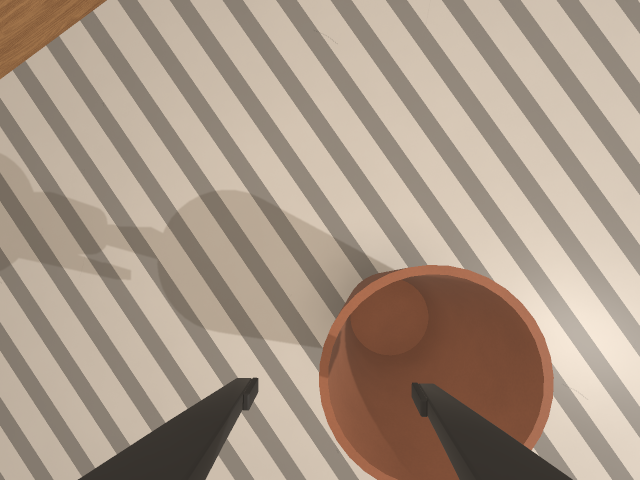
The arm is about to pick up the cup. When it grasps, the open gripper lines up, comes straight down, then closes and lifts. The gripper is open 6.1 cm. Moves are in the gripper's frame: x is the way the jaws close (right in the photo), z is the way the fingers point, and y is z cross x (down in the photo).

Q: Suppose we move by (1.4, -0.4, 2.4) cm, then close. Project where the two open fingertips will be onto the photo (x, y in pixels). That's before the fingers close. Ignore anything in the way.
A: (300, 355) and (431, 358)

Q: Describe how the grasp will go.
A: It's held firmly, and lifts cleanly.
